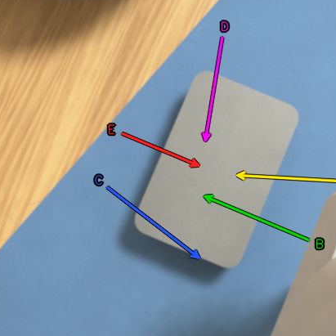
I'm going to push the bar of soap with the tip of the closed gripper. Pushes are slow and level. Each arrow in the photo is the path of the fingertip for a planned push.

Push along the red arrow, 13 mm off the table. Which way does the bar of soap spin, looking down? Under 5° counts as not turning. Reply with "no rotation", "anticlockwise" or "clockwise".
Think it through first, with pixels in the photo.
The push goes from [122, 133] to [198, 165].
In the photo, it goes mostly right.
The center of mass is at [216, 170].
The push's line passes through the center of mass.
Pushing right, through the center of mass, slides it with almost no turn.
Answer: no rotation
